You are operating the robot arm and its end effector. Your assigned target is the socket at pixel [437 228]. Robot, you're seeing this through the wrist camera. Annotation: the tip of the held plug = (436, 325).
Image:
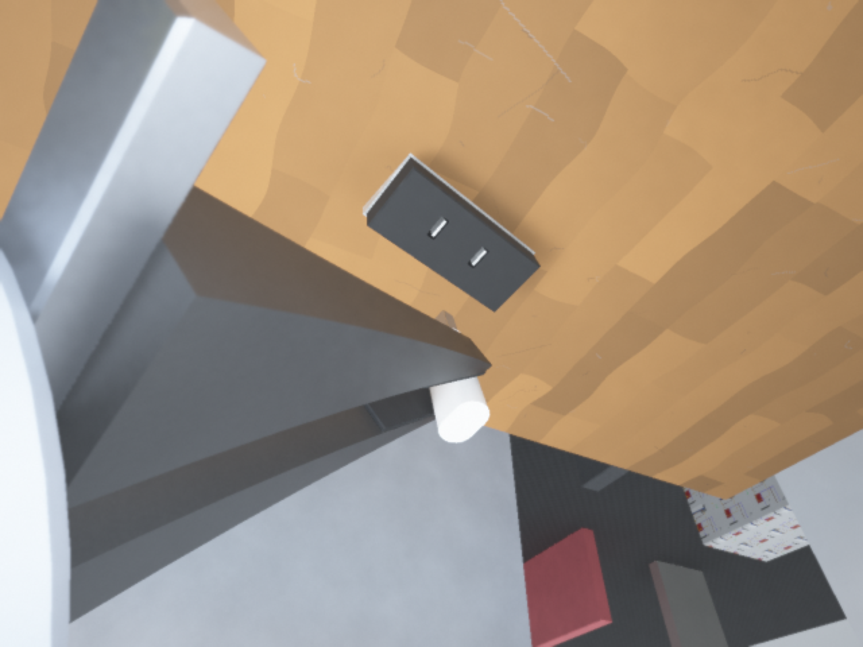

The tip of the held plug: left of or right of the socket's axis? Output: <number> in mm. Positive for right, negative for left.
-11
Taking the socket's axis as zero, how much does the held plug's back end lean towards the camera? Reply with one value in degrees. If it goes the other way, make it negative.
2
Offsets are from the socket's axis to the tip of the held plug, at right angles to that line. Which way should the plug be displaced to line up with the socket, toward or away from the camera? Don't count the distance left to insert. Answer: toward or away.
away
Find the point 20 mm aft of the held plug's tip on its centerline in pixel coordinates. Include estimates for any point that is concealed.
(446, 360)
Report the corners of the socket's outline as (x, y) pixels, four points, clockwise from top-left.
(442, 215), (449, 221), (433, 240), (426, 234)
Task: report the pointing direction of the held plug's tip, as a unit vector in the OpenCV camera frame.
[-0.16, -0.52, 0.84]
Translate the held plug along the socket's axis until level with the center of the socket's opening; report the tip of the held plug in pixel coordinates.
(411, 219)
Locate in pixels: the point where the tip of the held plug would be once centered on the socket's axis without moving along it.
(474, 335)
